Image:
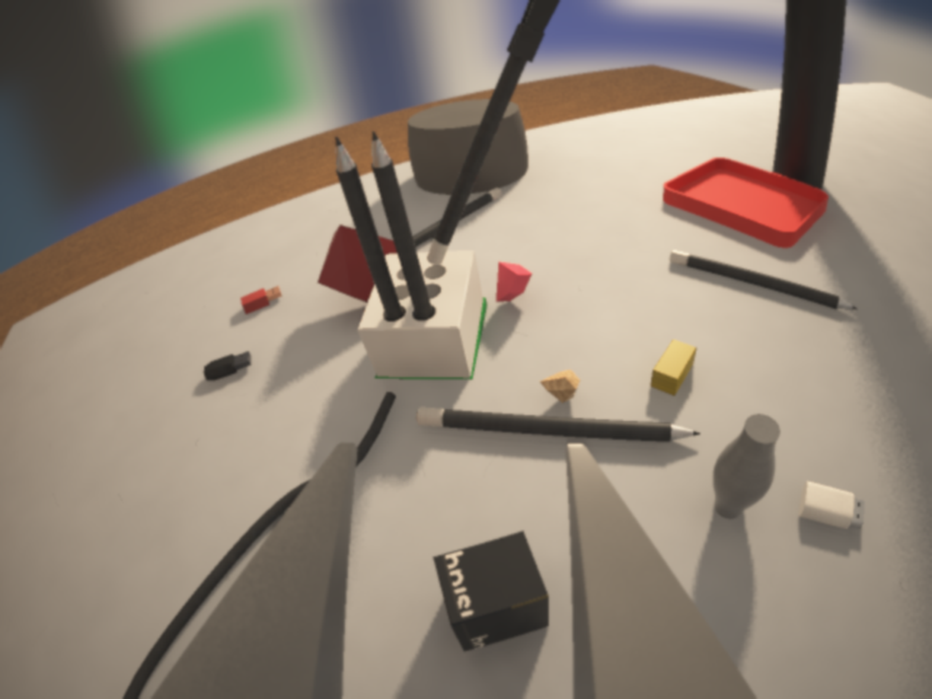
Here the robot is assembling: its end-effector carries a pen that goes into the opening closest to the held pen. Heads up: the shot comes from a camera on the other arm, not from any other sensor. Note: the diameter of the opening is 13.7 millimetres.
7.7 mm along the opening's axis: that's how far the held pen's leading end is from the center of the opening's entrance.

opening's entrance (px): (435, 271)
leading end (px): (433, 261)
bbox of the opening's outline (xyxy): [423, 264, 446, 279]
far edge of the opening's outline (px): (433, 265)
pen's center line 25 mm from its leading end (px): (448, 224)
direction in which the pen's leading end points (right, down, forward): [-0.36, 0.75, 0.56]
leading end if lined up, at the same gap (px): (432, 261)
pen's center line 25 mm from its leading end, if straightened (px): (425, 226)
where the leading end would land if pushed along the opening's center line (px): (436, 271)
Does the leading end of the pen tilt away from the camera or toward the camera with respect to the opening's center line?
toward
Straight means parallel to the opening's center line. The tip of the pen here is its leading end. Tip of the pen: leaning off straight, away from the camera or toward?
Toward
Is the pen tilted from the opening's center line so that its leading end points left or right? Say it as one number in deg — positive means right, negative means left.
-31
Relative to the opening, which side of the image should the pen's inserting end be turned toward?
Right
